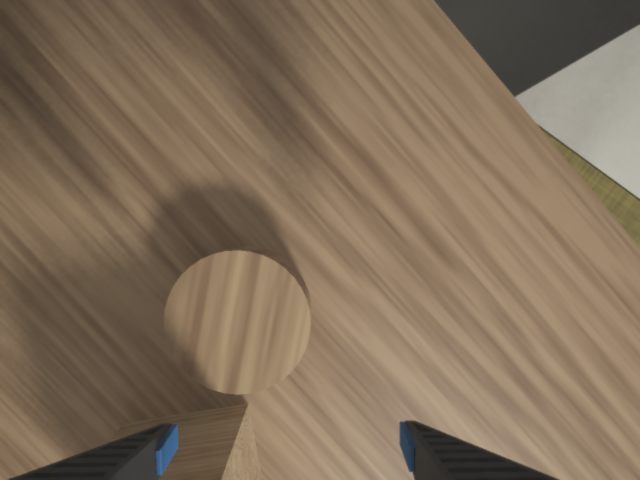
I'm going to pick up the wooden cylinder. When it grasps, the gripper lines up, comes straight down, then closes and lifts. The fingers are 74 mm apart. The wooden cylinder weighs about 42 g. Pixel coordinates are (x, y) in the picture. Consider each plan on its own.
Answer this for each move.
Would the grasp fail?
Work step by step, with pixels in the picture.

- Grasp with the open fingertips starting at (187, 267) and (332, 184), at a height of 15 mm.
Way in: a finger hits the wooden cylinder at (183, 273).
Answer: Yes

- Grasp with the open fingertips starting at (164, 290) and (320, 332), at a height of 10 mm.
Way in: clear.
The fingers overlap it by 12 mm from their tips.
Width at the pads: 62 mm
Once gripped, the pads press on it head-on.
Weight: about 42 g
Center of mass: (242, 316), 2 mm horizontally from the middle of where it's gripped
The pads can hold that.
Answer: No

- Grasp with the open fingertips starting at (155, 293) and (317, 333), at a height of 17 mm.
Way in: clear.
The fingers overlap it by 6 mm from their tips.
Width at the pads: 62 mm
Once gripped, the pads press on it head-on.
Weight: about 42 g
Center of mass: (242, 316), 2 mm horizontally from the middle of where it's gripped
The pads can hold that.
Answer: No

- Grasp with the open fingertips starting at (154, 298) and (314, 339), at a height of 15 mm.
Way in: clear.
The fingers overlap it by 7 mm from their tips.
Width at the pads: 62 mm
Once gripped, the pads press on it head-on.
Weight: about 42 g
Center of mass: (242, 316), 1 mm horizontally from the middle of where it's gripped
The pads can hold that.
Answer: No

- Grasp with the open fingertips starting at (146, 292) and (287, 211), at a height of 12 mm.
Way in: clear.
The fingers overlap it by 11 mm from their tips.
They meet a corner or a slope.
That's too steep for friction to hold.
Answer: Yes
